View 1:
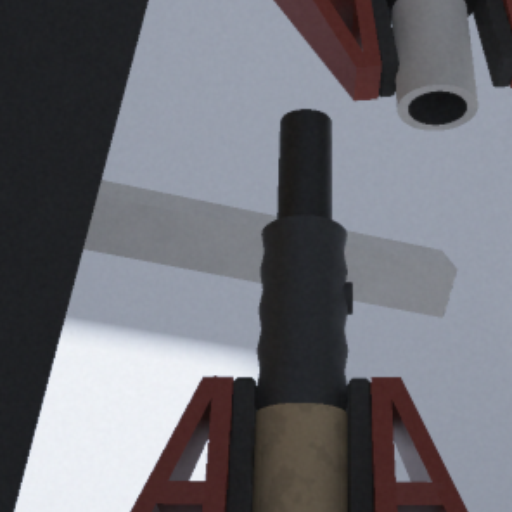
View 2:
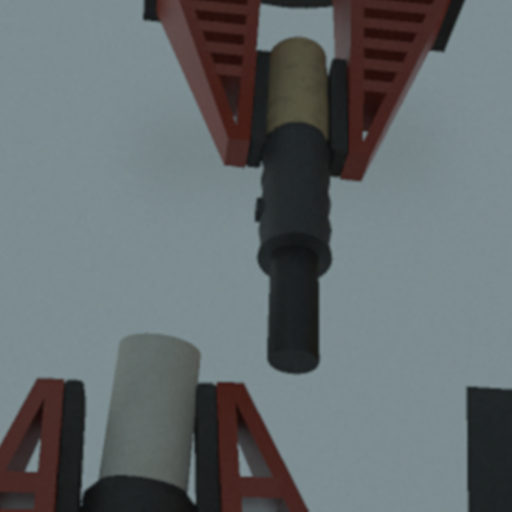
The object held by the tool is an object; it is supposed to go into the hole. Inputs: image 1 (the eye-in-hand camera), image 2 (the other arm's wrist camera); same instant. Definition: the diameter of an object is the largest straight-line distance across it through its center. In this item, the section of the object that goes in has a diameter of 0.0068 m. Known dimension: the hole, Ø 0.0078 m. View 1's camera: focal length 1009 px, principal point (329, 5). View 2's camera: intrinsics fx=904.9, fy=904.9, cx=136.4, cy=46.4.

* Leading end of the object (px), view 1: (306, 120)
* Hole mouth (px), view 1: (437, 108)
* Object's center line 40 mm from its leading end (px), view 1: (301, 450)
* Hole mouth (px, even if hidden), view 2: (159, 350)
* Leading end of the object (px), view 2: (293, 362)
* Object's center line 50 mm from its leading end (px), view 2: (296, 85)
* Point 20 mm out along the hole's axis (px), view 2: (176, 212)
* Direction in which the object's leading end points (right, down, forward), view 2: [-0.14, 0.68, -0.72]
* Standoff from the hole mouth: 1.3 mm
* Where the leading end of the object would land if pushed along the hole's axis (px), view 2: (292, 372)
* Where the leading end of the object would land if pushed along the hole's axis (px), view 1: (306, 112)
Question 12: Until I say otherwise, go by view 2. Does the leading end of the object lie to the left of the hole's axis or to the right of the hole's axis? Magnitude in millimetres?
Right, 17.0 mm
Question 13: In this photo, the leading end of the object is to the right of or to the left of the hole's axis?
Right
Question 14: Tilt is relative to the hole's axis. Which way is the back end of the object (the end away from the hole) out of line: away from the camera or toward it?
Away from the camera
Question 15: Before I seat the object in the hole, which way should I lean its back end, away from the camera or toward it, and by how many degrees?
Toward the camera, by 7 degrees.
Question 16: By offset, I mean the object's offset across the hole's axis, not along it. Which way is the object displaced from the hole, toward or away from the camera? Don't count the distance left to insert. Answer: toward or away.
away
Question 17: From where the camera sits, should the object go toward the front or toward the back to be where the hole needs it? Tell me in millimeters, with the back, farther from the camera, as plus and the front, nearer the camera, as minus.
-2.2 mm
